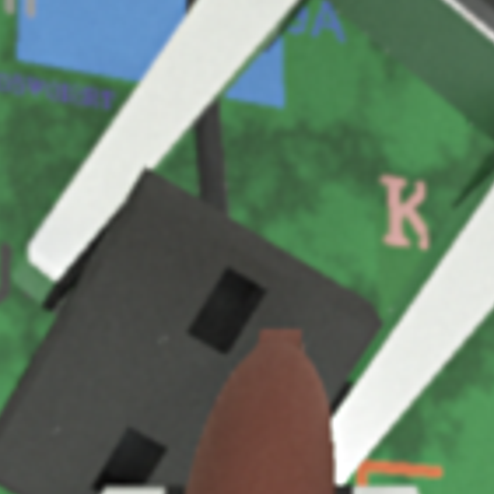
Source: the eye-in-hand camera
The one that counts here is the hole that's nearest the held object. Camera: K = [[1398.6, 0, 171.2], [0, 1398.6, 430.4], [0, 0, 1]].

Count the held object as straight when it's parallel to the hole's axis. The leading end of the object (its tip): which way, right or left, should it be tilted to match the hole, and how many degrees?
Left, 7°

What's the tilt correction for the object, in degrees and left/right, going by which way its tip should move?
7° left

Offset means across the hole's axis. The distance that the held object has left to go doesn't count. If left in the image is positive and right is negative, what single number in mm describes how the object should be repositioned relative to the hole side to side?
+7.3 mm

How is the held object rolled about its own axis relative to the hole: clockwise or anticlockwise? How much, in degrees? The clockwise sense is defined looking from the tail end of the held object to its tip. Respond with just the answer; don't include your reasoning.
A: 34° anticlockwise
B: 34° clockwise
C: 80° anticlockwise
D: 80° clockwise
A

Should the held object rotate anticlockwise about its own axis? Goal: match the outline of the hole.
no

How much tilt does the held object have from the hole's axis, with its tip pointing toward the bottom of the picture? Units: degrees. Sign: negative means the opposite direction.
-7

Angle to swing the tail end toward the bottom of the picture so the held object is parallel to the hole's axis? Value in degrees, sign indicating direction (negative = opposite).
-7

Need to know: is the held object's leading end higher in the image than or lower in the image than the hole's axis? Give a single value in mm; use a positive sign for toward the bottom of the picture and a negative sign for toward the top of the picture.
+4.5

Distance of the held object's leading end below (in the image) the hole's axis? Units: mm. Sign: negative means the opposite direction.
+4.5

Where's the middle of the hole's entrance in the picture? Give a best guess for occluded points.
(226,311)

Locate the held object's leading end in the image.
(282,362)

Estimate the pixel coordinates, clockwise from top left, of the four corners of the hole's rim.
(227,265), (268,290), (226,356), (185,333)

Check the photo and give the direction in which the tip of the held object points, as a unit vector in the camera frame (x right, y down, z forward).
[0.12, -0.41, 0.90]

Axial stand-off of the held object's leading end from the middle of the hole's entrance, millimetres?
Hard to tell when looking along the axis: roughly 0 to 17 mm. A look from the side would help.

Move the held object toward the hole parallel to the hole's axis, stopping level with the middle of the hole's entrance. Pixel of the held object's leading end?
(277,342)
